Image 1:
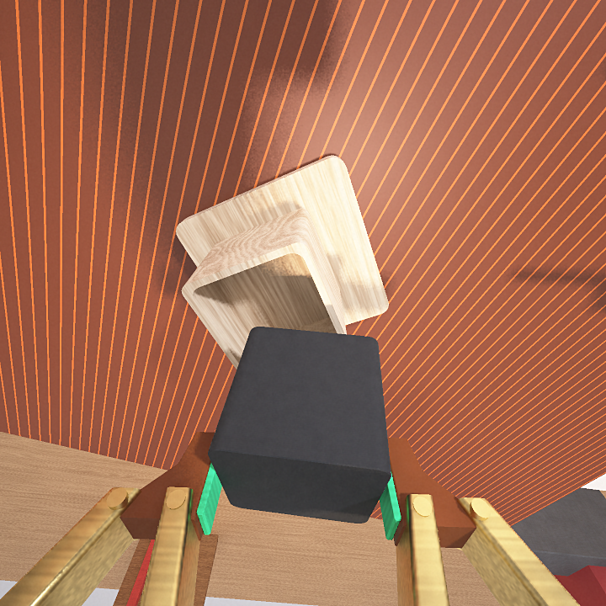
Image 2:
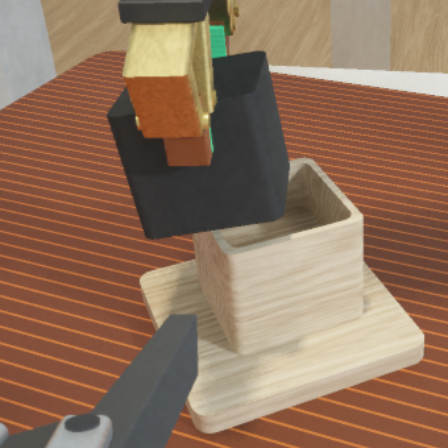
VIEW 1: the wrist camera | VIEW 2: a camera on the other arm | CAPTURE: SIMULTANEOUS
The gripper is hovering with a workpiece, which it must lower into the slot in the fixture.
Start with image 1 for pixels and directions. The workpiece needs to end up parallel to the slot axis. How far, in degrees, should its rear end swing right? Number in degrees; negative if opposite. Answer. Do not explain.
4
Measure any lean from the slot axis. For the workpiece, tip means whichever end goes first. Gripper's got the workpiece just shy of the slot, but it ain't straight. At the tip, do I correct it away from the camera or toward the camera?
Away
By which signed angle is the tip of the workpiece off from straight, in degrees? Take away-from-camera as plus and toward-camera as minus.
-9°
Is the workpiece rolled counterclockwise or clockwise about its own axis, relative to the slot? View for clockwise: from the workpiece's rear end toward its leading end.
Clockwise
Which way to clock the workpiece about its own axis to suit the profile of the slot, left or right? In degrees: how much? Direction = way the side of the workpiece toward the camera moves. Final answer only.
Left, 24°
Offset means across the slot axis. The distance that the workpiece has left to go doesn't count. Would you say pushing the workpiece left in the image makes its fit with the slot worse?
No
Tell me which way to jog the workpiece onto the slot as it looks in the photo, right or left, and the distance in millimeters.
Left, 19.8 millimeters
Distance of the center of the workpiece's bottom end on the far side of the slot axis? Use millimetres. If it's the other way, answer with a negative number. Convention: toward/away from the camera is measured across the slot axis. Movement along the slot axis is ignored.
14.6
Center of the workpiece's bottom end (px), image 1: x=311, y=370
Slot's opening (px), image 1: x=269, y=319
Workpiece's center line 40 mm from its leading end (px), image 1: x=299, y=477
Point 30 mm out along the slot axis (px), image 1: x=258, y=371
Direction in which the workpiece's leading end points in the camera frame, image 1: [0.10, -0.64, 0.76]
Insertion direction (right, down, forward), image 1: [0.01, -0.52, 0.85]
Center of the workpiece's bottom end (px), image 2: x=221, y=198
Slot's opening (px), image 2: x=271, y=201
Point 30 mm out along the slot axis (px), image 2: x=266, y=131
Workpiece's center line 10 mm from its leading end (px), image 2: x=215, y=173
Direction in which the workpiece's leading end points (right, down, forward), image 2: [0.16, 0.88, 0.45]
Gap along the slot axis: 13.1 mm
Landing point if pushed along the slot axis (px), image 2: x=225, y=229
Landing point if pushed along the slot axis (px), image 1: x=311, y=349
